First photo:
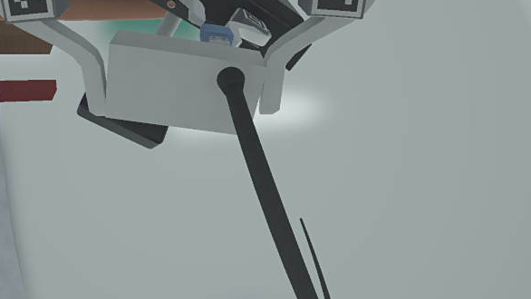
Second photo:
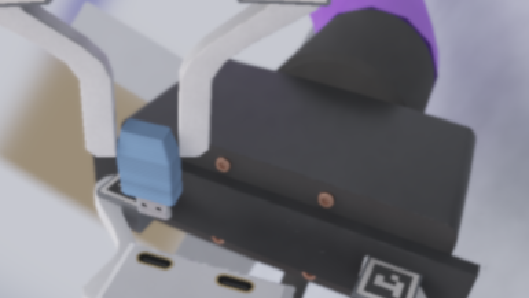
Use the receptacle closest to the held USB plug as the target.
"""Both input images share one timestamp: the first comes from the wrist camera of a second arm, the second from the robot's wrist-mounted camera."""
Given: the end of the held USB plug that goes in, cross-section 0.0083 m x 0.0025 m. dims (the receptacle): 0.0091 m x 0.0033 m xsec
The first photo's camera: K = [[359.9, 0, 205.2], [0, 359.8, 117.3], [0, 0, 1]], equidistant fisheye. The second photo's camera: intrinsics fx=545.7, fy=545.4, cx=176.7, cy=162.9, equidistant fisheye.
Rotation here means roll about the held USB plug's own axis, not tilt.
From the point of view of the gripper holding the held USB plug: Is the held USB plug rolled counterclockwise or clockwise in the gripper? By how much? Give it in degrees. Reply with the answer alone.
23.7° clockwise
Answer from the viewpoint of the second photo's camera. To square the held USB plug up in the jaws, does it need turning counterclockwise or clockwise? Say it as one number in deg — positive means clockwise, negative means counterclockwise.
-23.7
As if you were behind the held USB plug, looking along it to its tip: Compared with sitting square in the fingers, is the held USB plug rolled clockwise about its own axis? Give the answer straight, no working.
Yes
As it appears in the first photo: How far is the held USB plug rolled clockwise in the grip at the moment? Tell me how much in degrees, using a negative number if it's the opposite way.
-23.7
